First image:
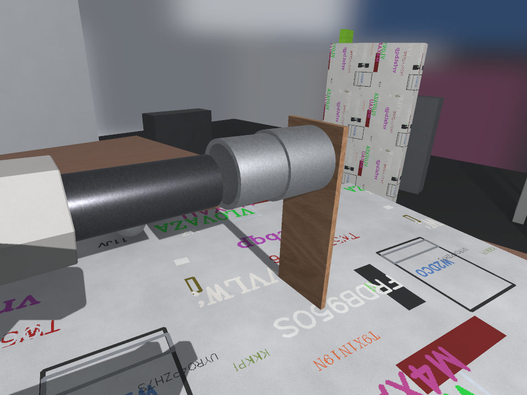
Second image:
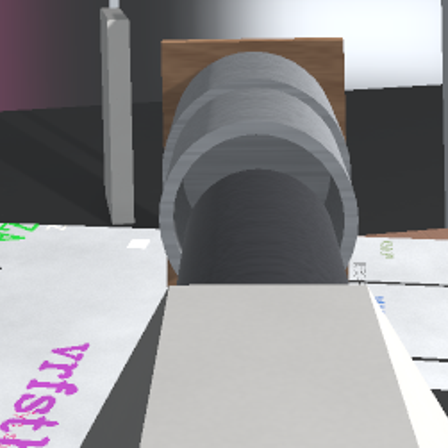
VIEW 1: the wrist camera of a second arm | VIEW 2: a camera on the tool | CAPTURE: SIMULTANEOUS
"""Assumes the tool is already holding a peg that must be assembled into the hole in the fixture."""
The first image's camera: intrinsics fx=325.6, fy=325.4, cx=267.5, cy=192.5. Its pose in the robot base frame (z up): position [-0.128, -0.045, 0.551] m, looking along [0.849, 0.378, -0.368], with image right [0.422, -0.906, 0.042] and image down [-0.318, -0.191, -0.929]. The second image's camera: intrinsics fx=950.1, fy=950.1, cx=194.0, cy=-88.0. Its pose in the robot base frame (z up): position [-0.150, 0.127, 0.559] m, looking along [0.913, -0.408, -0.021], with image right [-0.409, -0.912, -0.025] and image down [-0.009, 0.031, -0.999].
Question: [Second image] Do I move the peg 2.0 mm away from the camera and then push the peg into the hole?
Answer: No. That move goes the wrong way. Shift the peg 2.0 mm towards the camera. Then slide it straight in.
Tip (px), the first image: (209, 180)
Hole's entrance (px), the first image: (221, 174)
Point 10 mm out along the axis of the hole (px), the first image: (203, 178)
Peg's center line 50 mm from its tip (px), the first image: (103, 201)
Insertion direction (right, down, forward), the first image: [0.79, -0.20, 0.58]
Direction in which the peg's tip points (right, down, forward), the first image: [0.79, -0.19, 0.59]
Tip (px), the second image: (259, 243)
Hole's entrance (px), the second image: (258, 219)
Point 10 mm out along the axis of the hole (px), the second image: (259, 238)
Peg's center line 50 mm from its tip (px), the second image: (267, 385)
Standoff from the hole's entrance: 7.0 mm
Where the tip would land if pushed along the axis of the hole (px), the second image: (259, 230)
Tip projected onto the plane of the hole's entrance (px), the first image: (221, 178)
